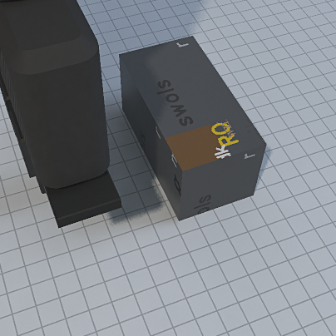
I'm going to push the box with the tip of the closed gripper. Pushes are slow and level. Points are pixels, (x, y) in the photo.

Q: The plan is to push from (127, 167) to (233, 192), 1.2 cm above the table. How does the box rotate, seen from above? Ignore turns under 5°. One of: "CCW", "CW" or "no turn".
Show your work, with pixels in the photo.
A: In the photo, it goes mostly right.
The center of mass is at (186, 124). Projected to the push's height, it's at (185, 136).
The push's line passes below the center of mass.
Pushing right, below the center of mass, turns it counterclockwise.
Answer: CCW
